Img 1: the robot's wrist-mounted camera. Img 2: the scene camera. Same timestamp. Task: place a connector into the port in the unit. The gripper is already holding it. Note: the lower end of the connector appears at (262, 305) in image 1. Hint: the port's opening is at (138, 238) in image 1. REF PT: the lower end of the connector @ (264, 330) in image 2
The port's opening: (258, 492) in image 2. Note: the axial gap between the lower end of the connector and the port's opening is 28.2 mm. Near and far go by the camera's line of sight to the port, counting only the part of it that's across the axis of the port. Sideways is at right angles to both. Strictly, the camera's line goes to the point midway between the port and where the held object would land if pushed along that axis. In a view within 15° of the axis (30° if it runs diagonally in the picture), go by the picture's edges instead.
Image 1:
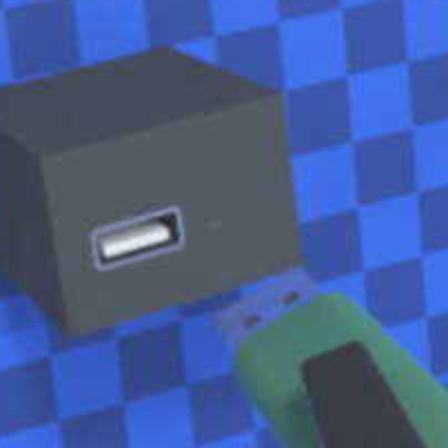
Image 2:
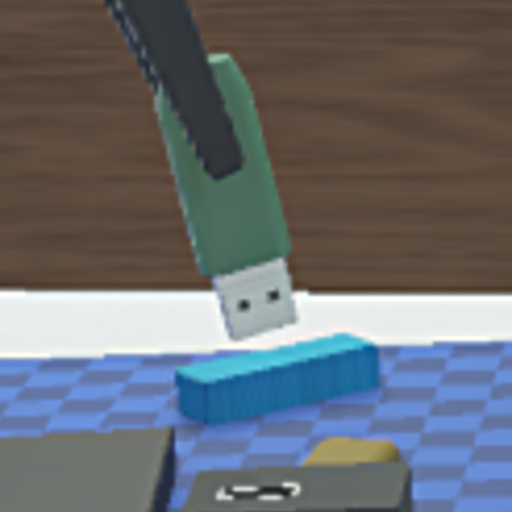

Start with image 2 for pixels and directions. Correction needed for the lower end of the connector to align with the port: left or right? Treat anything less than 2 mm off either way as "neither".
left
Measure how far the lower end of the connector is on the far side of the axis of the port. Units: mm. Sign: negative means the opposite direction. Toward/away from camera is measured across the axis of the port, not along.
-0.3
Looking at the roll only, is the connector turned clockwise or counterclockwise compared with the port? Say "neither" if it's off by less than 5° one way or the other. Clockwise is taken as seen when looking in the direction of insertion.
counterclockwise
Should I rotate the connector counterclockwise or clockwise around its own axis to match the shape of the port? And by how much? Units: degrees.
19.9° clockwise
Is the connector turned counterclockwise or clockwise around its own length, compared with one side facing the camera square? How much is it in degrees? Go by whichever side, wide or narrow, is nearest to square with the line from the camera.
Unclear from this view: probably between 7.0° clockwise and 21.0° counterclockwise. A closer look or another angle would help.
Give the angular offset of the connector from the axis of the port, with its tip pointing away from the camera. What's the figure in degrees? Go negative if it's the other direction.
-1.2
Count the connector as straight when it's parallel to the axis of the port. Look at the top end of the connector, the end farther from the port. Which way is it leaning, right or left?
Left
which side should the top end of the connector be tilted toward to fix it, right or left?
right
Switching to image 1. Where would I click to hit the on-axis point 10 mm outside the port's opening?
(170, 262)
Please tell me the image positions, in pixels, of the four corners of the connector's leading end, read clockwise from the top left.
(211, 315), (298, 264), (314, 294), (227, 345)
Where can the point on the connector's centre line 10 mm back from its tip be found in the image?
(294, 341)
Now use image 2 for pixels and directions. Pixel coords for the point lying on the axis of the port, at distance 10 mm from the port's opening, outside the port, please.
(253, 435)
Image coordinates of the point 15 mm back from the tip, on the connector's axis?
(241, 246)
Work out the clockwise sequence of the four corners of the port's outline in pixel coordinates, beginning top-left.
(223, 489), (296, 486), (293, 495), (220, 498)
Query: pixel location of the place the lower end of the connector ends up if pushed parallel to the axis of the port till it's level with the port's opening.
(276, 491)
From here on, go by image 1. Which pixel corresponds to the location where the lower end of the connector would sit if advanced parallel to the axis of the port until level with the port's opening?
(158, 231)
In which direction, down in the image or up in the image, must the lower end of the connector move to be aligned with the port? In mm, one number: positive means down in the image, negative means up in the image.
2.4
